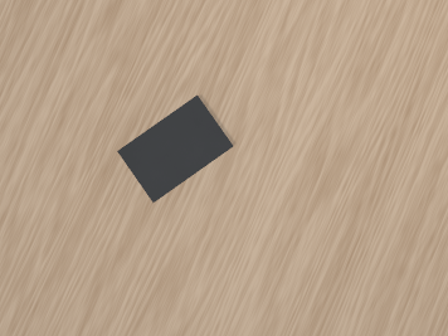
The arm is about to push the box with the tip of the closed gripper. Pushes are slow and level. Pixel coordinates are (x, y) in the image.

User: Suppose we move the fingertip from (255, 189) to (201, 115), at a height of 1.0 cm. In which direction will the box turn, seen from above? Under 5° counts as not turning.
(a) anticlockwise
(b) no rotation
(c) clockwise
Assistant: a
